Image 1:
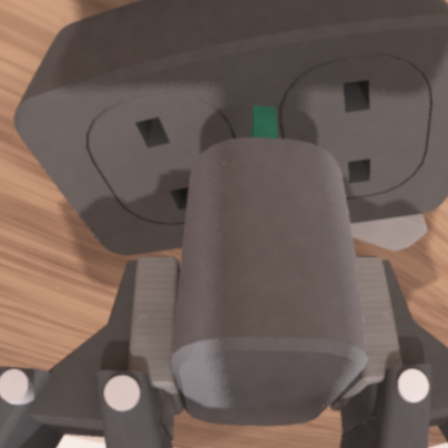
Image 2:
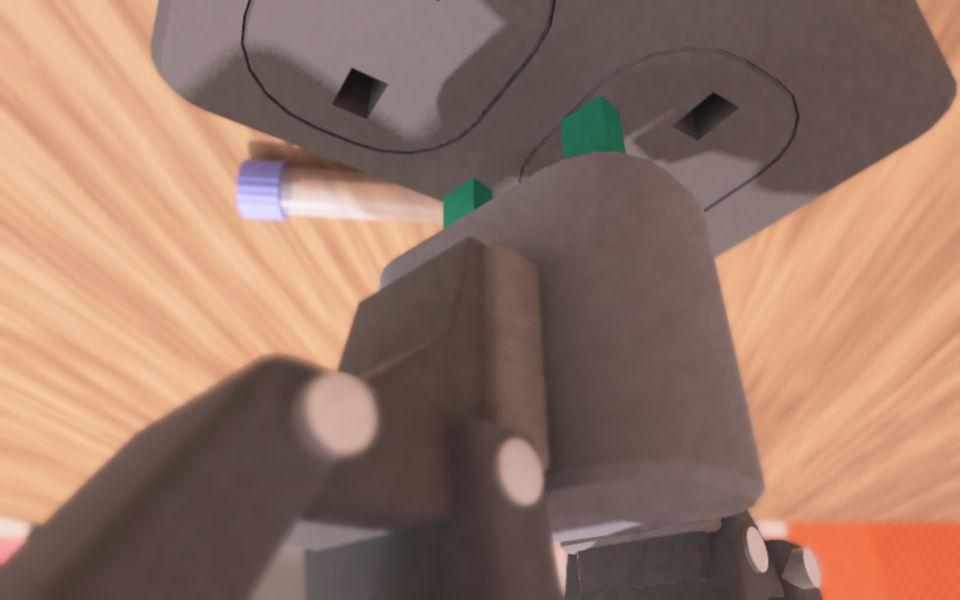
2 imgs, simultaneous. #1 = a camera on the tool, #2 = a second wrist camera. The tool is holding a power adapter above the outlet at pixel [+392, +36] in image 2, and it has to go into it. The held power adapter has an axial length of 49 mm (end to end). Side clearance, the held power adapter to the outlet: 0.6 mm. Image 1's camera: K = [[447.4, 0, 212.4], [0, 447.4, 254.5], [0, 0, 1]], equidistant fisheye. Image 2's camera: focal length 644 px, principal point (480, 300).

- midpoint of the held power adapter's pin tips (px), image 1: (258, 159)
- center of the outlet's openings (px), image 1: (358, 136)
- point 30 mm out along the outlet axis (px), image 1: (390, 250)
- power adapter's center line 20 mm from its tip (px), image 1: (260, 238)
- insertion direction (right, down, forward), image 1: [0.01, -0.83, 0.56]
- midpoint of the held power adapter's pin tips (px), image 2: (523, 155)
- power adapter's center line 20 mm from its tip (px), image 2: (531, 279)
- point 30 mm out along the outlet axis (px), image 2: (366, 233)
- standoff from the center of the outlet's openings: 6.0 mm
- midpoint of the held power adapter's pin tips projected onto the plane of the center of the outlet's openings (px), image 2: (523, 123)
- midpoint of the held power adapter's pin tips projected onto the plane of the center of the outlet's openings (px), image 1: (257, 140)

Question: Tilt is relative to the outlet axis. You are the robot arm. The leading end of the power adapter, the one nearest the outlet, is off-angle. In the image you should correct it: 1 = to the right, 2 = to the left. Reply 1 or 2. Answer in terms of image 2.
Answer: 1

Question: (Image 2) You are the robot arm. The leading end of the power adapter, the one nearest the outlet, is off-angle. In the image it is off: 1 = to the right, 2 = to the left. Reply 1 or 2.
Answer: 2

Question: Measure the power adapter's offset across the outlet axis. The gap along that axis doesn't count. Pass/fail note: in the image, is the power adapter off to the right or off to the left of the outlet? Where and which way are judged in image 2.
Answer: Off to the right

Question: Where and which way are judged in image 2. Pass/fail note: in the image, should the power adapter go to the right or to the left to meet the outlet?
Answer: To the left

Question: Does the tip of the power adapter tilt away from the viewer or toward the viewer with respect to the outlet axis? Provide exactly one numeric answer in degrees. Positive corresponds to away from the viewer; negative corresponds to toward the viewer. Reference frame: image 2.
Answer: -1.0

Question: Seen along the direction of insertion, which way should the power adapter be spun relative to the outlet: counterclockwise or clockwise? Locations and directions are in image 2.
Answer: It should be spun counterclockwise.

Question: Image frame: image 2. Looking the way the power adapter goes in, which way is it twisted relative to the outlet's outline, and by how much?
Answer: Clockwise, 14.8°

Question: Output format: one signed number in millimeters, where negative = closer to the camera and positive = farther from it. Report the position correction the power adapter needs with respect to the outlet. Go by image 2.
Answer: -13.2

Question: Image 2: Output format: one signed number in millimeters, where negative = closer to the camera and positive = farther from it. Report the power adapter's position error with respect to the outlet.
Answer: 13.2

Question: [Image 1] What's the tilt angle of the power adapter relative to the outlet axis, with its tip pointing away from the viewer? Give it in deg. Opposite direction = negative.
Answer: 0.0
